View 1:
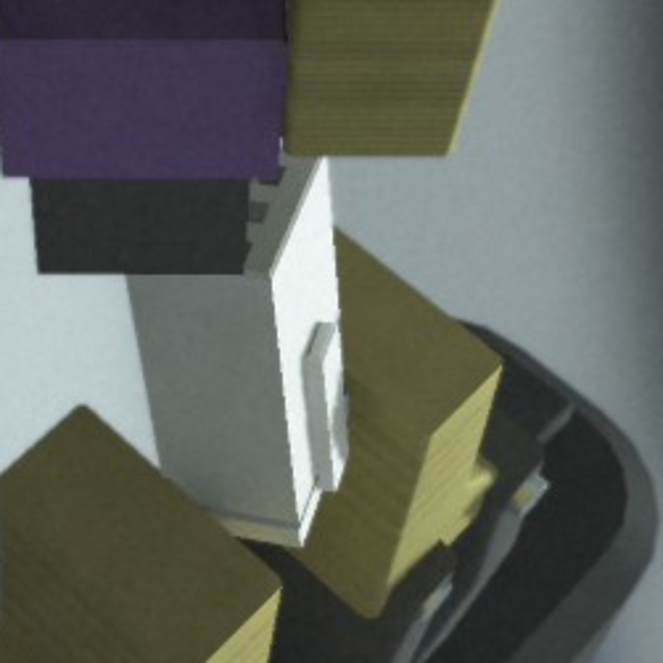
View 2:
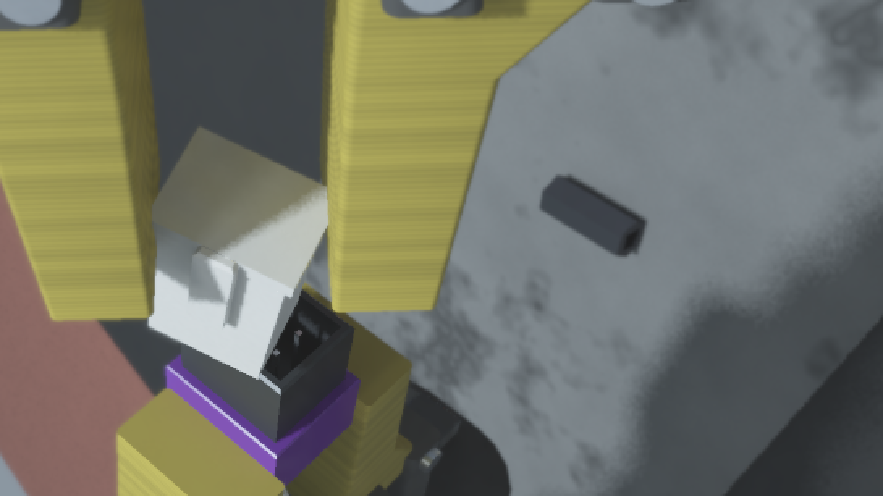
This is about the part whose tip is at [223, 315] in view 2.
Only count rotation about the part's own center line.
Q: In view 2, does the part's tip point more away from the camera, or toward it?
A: Away

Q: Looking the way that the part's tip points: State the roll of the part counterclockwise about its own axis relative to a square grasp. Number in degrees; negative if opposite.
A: -27
